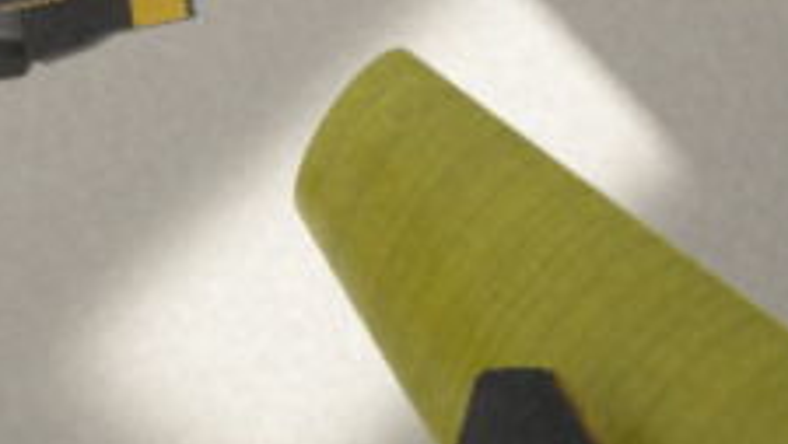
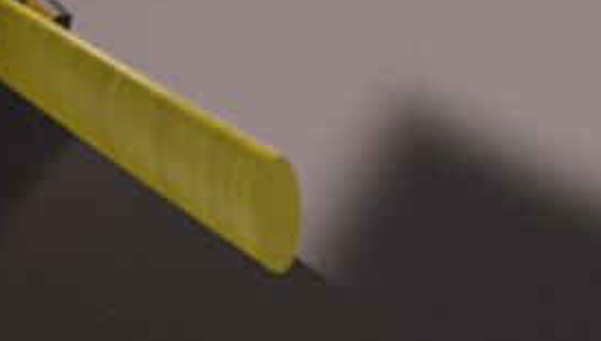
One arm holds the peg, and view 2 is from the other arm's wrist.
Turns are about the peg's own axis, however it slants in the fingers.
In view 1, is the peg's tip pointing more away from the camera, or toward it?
Away

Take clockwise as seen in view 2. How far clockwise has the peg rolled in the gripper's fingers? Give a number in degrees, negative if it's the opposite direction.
-25

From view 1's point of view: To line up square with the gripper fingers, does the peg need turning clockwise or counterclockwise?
Counterclockwise

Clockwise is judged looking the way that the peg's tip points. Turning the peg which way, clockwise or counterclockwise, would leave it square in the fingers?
Counterclockwise

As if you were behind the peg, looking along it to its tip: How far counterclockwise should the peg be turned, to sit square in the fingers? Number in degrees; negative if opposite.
25
